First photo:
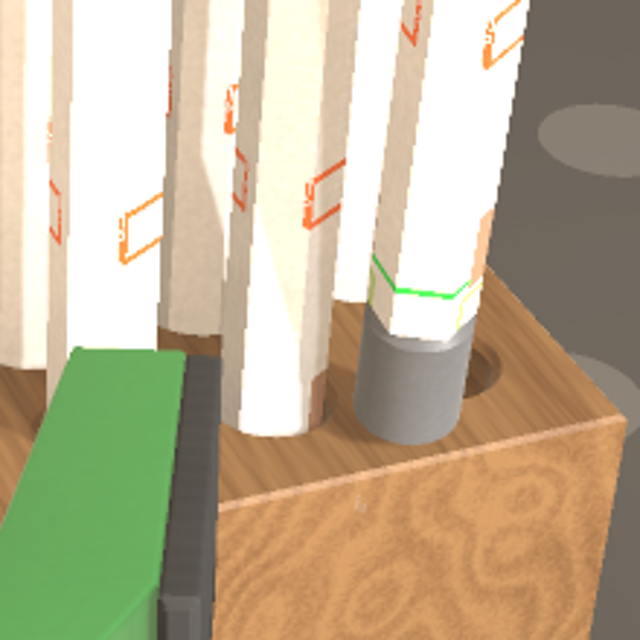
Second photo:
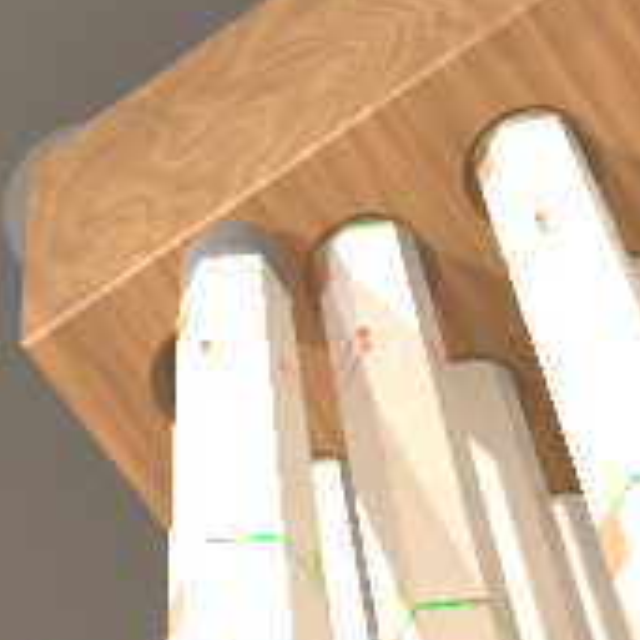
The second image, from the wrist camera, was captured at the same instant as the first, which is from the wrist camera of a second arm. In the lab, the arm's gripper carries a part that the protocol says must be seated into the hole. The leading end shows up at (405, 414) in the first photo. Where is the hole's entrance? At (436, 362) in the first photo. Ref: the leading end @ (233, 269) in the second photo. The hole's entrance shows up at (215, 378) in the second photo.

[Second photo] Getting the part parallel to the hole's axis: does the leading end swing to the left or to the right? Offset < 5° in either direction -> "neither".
neither
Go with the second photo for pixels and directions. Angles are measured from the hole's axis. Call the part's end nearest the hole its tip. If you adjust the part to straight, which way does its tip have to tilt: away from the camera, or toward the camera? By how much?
Toward the camera, 9 degrees
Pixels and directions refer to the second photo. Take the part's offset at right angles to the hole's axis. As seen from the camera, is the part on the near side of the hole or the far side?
near
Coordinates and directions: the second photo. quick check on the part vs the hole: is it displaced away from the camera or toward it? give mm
toward the camera, 10.6 mm
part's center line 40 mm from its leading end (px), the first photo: (460, 37)
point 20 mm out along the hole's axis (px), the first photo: (460, 167)
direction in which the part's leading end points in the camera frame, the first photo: [-0.03, 0.70, 0.71]
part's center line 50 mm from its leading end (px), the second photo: (240, 427)
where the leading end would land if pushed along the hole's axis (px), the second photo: (232, 262)
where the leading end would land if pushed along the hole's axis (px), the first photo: (403, 429)
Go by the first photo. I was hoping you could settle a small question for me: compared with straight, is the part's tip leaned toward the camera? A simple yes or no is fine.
No
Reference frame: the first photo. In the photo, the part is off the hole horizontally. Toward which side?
The left side
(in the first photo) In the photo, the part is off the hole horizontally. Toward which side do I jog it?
The right side
